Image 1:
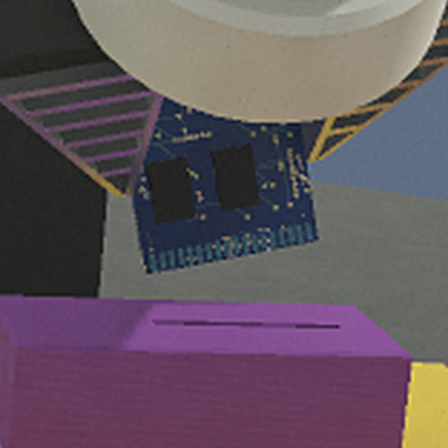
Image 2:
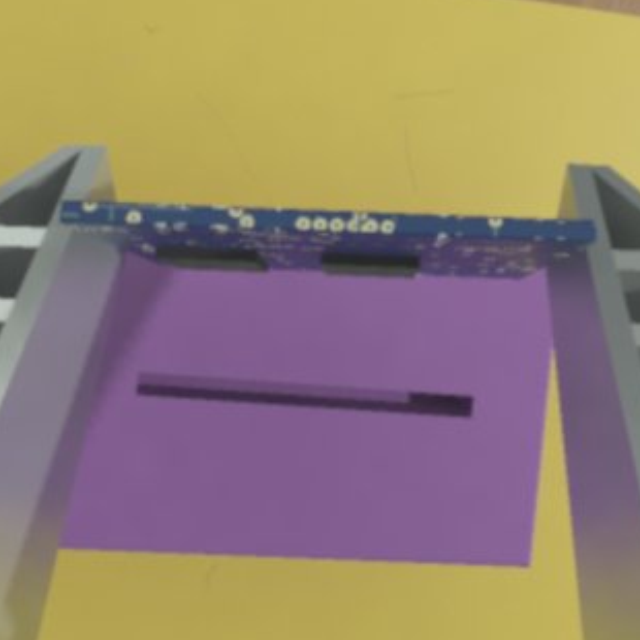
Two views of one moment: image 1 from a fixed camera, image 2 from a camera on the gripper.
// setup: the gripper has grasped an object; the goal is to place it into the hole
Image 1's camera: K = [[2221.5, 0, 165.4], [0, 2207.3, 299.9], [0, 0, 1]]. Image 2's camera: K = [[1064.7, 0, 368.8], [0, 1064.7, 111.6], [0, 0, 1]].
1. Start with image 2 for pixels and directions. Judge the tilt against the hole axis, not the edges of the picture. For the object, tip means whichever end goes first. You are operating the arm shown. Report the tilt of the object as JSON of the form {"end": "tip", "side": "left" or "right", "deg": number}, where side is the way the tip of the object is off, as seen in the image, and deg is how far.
{"end": "tip", "side": "right", "deg": 11}
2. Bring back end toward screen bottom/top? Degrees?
Toward screen bottom, 11°
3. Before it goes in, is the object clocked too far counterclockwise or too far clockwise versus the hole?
counterclockwise
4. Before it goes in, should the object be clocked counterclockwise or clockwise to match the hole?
clockwise
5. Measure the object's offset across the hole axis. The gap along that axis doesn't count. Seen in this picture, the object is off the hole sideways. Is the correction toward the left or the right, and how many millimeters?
Toward the left, 1.8 mm
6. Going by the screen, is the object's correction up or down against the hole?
The correction is down on the screen.
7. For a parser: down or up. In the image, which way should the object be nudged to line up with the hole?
down
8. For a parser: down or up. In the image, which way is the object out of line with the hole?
up
